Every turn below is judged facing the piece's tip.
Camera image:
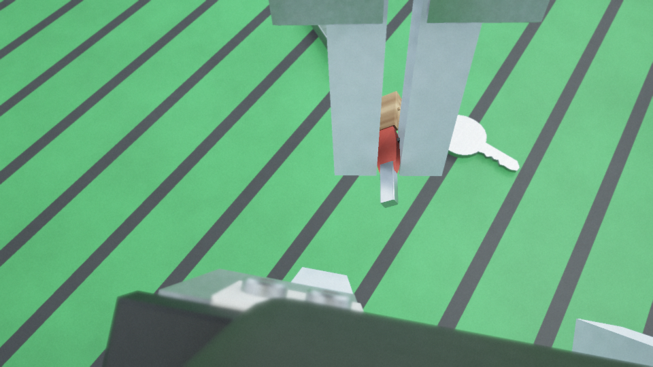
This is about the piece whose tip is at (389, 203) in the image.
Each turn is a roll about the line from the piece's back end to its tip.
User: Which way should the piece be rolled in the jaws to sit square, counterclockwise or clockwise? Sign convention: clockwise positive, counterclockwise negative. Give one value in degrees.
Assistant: +29
